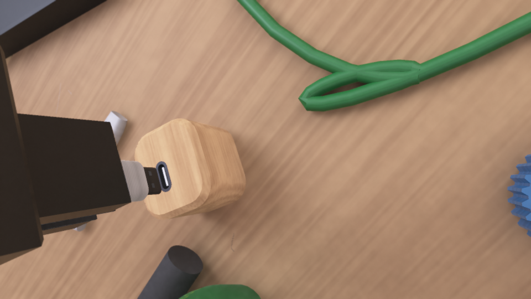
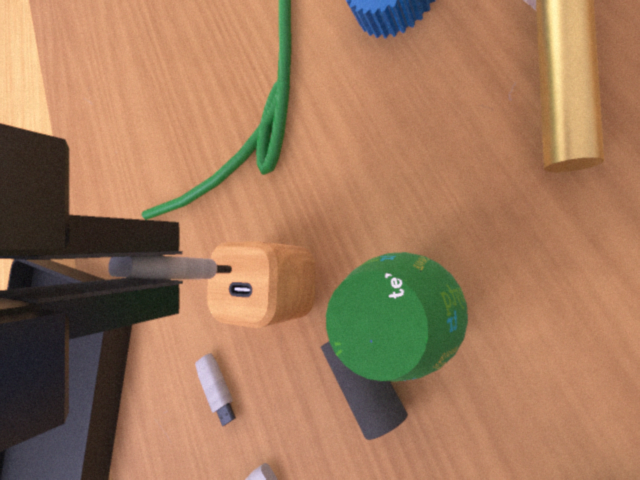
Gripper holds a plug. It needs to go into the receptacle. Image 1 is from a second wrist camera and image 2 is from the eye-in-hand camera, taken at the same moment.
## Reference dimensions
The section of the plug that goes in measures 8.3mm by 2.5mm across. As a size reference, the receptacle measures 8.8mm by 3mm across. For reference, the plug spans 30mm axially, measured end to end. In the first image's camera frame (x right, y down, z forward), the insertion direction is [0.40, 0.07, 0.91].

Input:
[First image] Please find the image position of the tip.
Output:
(156, 180)
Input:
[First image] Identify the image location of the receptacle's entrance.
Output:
(163, 176)
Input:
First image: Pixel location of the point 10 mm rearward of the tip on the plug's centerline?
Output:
(130, 181)
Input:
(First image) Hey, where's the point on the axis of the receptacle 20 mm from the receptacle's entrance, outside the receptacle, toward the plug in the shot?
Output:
(115, 176)
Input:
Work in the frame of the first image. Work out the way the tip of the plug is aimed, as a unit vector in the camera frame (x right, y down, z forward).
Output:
[0.39, 0.08, 0.92]
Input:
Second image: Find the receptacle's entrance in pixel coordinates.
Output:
(240, 289)
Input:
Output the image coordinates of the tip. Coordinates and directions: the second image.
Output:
(222, 269)
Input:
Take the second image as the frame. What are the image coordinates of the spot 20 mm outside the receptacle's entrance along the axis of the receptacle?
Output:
(190, 293)
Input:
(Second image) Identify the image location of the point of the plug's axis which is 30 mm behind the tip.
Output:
(120, 266)
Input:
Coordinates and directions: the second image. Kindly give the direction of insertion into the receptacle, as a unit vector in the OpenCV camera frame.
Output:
[0.49, 0.08, 0.87]
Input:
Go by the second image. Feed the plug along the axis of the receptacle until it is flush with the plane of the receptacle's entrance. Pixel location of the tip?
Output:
(249, 269)
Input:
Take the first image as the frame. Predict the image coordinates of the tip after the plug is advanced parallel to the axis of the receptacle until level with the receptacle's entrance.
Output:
(182, 180)
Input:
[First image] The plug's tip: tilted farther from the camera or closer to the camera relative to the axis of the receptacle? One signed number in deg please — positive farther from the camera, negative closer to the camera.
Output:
1
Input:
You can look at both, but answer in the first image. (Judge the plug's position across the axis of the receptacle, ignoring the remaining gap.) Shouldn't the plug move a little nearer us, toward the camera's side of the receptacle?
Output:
No
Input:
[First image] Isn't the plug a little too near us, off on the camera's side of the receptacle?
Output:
Yes
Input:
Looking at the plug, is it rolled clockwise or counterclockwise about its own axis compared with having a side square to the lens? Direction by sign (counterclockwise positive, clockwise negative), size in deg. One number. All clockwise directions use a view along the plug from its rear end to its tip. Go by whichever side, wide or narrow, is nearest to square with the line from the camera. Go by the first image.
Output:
19
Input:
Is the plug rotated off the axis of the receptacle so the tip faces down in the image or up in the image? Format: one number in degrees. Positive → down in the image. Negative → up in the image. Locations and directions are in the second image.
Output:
1
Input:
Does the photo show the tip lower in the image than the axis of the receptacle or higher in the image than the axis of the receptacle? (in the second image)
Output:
Higher
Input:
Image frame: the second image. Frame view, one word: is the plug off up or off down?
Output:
up
